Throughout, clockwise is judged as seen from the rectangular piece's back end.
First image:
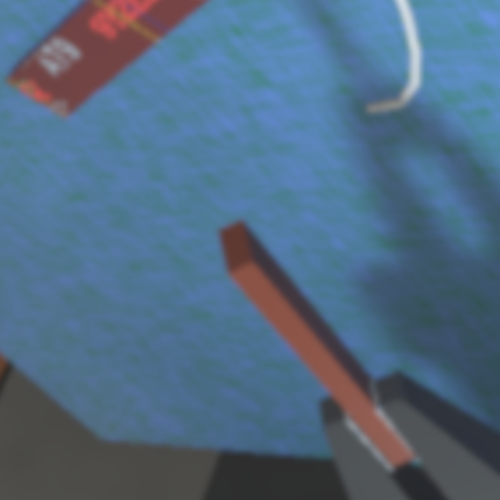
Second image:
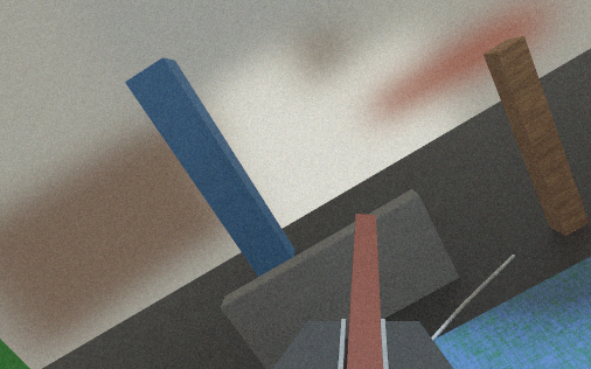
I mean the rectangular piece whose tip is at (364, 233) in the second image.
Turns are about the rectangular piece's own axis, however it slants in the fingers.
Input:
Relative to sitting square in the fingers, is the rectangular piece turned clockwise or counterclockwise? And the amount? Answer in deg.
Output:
Clockwise, 4°
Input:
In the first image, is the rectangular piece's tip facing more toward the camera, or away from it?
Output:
Toward
